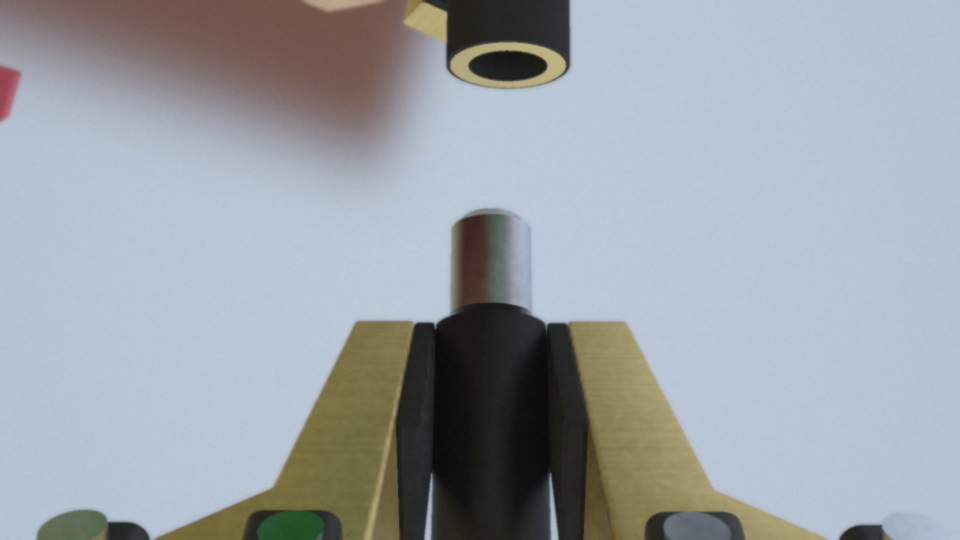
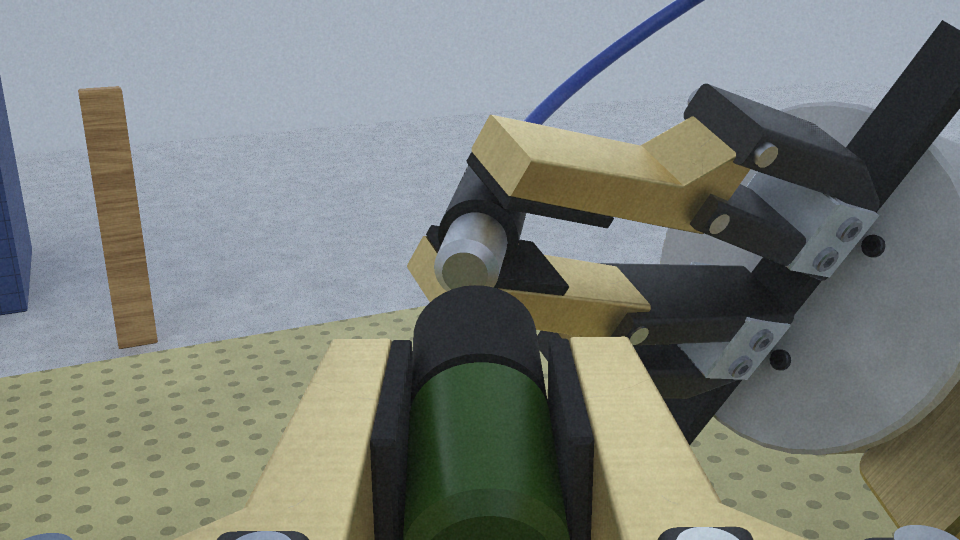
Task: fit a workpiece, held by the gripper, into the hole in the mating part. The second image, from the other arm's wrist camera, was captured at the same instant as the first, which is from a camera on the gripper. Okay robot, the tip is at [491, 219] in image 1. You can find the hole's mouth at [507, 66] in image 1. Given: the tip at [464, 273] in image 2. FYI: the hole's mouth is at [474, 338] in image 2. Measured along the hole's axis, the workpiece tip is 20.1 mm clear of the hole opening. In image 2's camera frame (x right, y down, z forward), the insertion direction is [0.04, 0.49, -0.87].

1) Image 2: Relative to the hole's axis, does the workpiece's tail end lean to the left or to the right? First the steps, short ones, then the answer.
Tip at [464, 273]
30 mm back along its center line: [490, 203]
If it were straight, that would be at [461, 190]
The difference has a component of 28.8 px to the right
At about 5.66 px/mm, that's 28.8 / 5.66 = 5.1 mm
Its tail end leans asin(5.1 / 30) = 10° that way, so its tip points to the left
Final answer: right

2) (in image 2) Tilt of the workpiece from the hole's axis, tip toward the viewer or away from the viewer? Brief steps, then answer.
Tip at [464, 273]
30 mm back along its center line: [490, 203]
If it were straight, that would be at [461, 190]
The difference has a component of 13.1 px away from the viewer
At about 5.16 px/mm, that's 13.1 / 5.16 = 2.5 mm
Its tail end leans asin(2.5 / 30) = 5° that way, so its tip points toward the viewer
Final answer: toward

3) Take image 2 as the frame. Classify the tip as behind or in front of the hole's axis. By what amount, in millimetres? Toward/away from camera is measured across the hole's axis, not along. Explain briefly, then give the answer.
Image 2: tip at [464, 273], hole at [474, 338]
Image 1: tip at [491, 219], hole at [507, 66]
Let g be the gap along the axis, d the offset away from image 2's camera, and s the offset to the right in image 2
s ≈ -0.9 mm
In image 2 it looks 9.7 mm out along the axis: 0.55 g - 0.83 d - 0.01 s = 9.7
In image 1 it looks 18.5 mm out along the axis: 0.92 g - 0.2 d - 0.33 s = 18.5
Solving: g = 20.2 mm, d = 1.7 mm
Final answer: behind, 1.7 mm
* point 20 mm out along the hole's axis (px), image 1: [506, 219]
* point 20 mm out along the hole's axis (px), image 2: [470, 263]
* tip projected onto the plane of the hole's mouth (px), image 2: [468, 349]
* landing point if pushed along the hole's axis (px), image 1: [492, 65]

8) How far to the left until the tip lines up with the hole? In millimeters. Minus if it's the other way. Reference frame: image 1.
-1.9

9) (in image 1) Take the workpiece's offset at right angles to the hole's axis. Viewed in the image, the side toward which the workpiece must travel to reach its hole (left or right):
Right
